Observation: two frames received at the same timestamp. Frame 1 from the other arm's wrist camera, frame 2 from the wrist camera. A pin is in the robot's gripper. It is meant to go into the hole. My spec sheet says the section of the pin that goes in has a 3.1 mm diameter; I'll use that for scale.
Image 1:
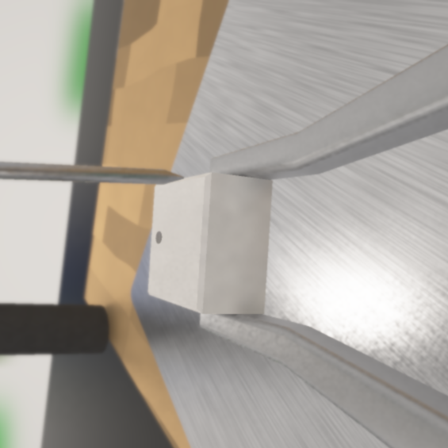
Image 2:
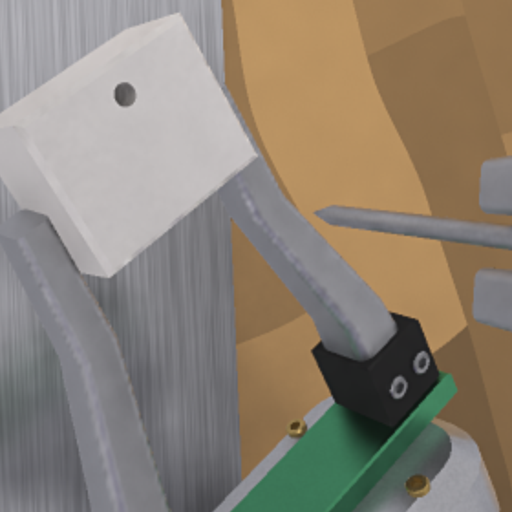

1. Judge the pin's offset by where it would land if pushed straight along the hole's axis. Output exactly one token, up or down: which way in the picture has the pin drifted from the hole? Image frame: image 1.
up
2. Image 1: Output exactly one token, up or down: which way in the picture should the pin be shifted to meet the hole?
down
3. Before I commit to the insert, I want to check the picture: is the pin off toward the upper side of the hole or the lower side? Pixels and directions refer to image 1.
It's off toward the upper side in the picture.
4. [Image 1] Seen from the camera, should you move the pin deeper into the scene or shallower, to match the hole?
Deeper
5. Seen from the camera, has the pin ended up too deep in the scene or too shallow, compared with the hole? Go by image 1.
Too shallow
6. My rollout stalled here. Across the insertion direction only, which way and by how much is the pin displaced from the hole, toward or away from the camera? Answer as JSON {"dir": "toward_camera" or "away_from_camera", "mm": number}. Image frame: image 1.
{"dir": "toward_camera", "mm": 29.3}
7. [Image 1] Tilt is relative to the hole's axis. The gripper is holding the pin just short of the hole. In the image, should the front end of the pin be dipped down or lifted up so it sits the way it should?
down
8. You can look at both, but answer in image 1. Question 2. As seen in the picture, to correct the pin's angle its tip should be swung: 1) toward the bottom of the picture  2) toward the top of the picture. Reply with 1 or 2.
1
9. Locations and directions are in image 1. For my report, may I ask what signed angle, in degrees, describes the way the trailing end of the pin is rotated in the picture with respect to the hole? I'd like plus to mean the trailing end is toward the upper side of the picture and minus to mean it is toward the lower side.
-4°
